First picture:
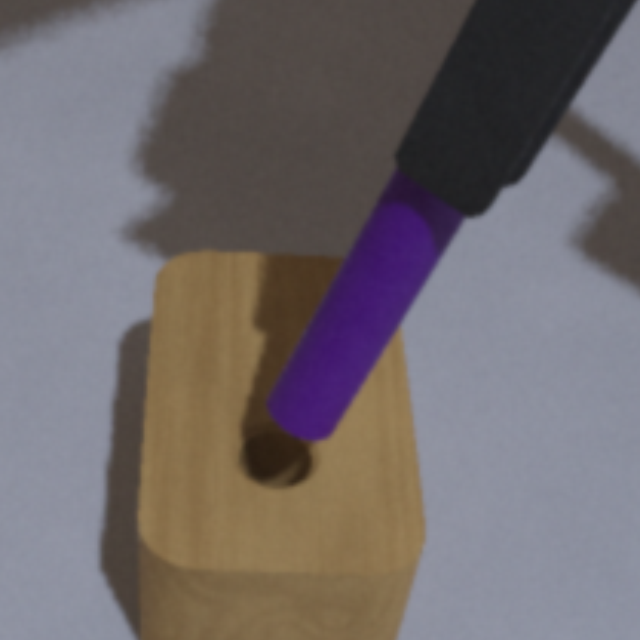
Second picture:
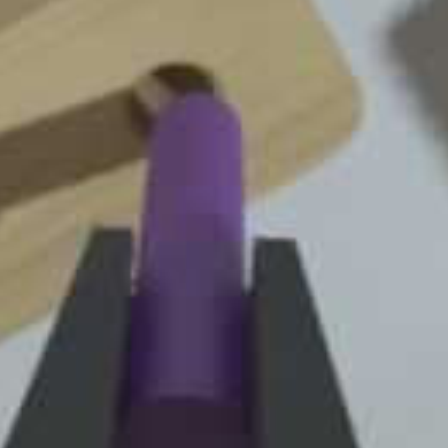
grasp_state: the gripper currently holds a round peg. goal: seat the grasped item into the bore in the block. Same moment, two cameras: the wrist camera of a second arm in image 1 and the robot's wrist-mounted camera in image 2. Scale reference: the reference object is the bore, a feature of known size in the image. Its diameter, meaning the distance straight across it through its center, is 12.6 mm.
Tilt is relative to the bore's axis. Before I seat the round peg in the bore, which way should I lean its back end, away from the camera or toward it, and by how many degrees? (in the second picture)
Away from the camera, by 19 degrees.
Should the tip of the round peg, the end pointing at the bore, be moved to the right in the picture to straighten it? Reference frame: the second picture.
No
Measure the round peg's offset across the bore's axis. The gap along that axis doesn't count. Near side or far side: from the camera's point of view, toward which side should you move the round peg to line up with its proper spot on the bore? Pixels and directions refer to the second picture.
Far side
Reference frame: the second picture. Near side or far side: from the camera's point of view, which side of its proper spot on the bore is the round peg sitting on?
Near side
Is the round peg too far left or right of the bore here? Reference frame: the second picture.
right
